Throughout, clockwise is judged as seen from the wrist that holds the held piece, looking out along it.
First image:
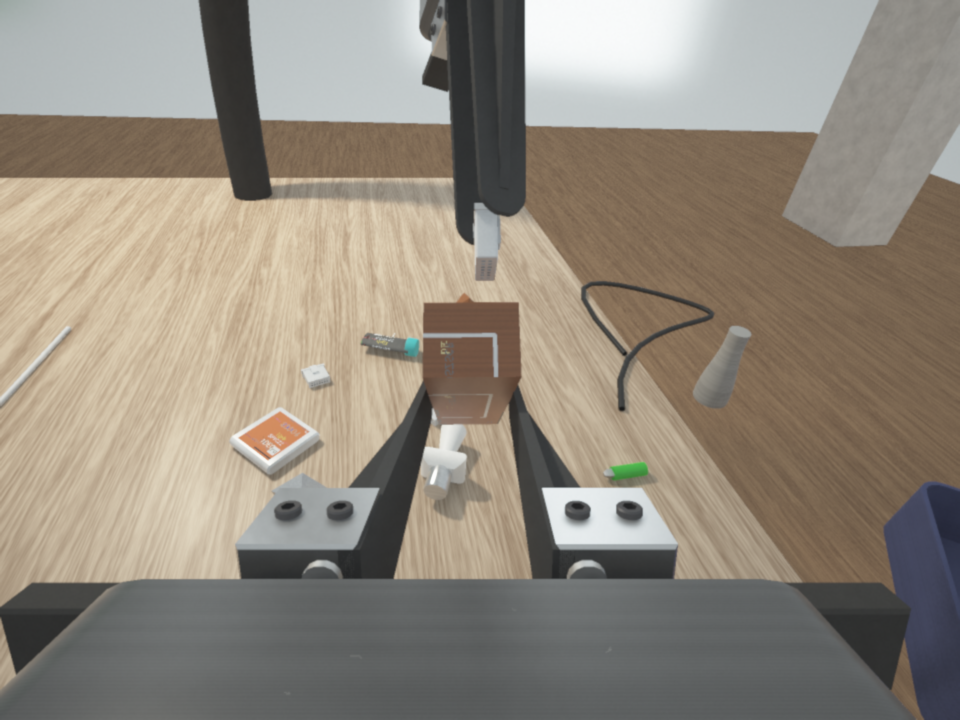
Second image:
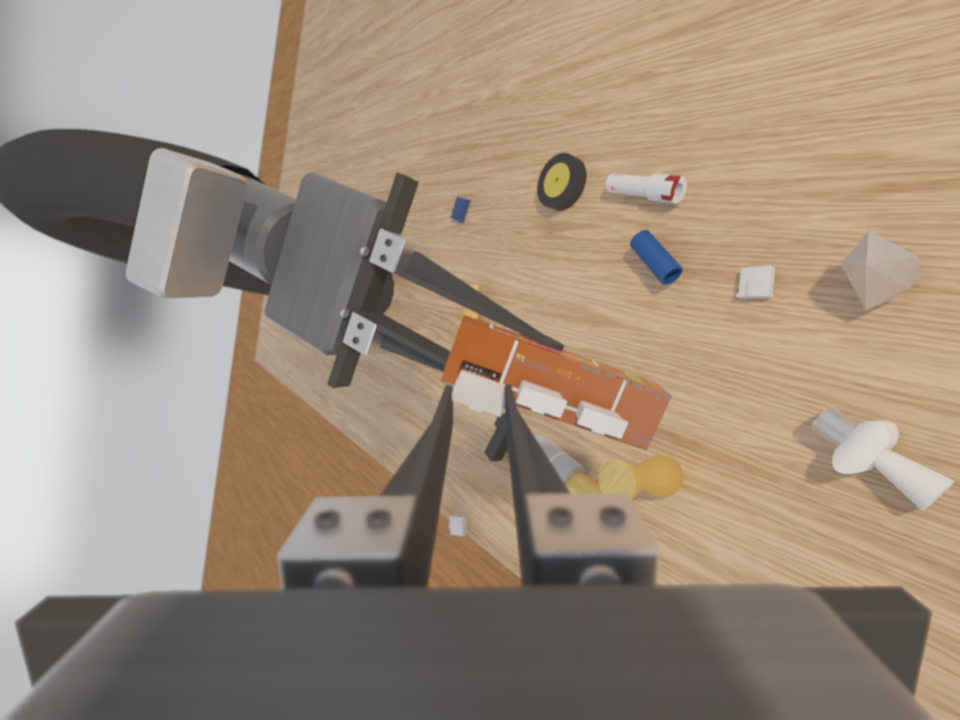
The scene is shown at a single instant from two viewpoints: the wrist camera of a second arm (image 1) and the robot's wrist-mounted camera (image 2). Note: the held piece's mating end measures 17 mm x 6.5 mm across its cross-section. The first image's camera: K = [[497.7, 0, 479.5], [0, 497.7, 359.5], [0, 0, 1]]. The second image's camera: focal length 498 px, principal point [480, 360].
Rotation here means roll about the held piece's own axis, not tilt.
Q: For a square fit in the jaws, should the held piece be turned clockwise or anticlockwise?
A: anticlockwise
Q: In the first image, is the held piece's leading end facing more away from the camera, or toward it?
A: toward
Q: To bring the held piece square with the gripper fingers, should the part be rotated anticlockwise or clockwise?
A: anticlockwise
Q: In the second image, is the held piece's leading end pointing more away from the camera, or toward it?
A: away
